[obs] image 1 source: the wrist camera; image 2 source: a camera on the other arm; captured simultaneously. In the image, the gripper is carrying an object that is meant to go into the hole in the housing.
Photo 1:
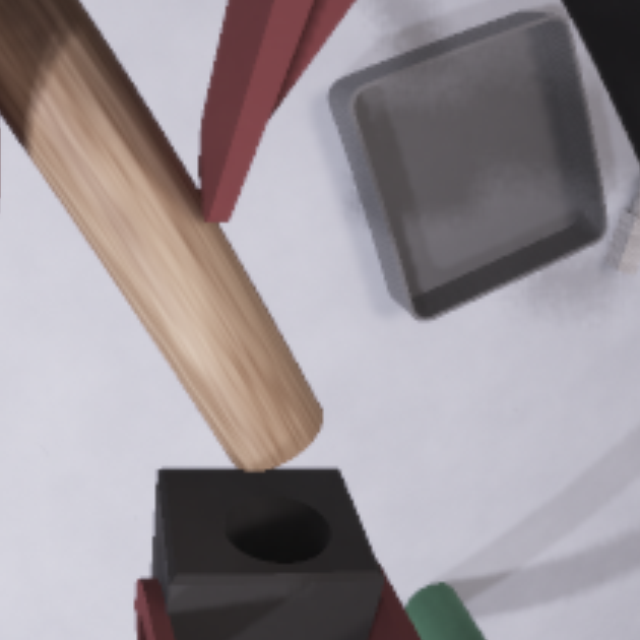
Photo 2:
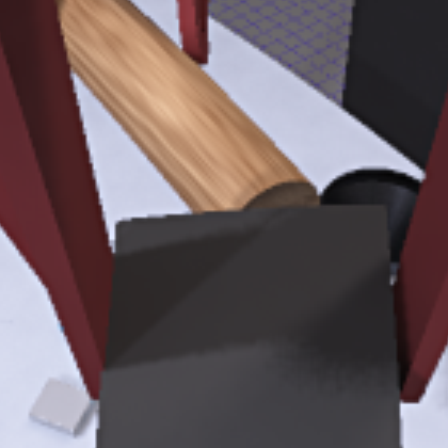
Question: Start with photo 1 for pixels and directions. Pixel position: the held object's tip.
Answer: (275, 432)
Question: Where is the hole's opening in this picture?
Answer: (277, 527)
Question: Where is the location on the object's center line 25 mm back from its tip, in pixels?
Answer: (219, 339)
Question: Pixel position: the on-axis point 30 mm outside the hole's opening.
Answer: (296, 401)
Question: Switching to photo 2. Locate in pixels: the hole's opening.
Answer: (270, 258)
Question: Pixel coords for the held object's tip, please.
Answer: (272, 223)
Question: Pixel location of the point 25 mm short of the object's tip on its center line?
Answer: (207, 148)
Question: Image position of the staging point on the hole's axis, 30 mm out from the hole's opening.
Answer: (270, 137)
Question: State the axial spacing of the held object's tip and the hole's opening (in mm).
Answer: 16.5 mm
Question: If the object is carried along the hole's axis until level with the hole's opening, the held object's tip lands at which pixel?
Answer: (272, 292)
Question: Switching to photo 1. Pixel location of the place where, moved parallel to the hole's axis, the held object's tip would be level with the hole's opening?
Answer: (266, 497)
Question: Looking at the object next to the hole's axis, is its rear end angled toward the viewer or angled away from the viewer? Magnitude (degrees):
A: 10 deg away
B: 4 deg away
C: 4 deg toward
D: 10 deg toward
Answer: D
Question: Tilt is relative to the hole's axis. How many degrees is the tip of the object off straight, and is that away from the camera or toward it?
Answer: 10°, away from the camera
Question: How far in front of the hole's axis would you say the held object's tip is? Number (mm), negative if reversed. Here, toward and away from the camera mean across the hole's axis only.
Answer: -10.1
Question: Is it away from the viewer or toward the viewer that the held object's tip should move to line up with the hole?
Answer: Toward
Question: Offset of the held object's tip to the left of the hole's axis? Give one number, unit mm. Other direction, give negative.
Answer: 3.3
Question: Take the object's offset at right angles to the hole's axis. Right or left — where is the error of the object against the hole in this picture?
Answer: Left
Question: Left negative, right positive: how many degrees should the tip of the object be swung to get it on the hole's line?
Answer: -31°
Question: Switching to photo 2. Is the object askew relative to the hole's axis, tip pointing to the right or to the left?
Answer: Right
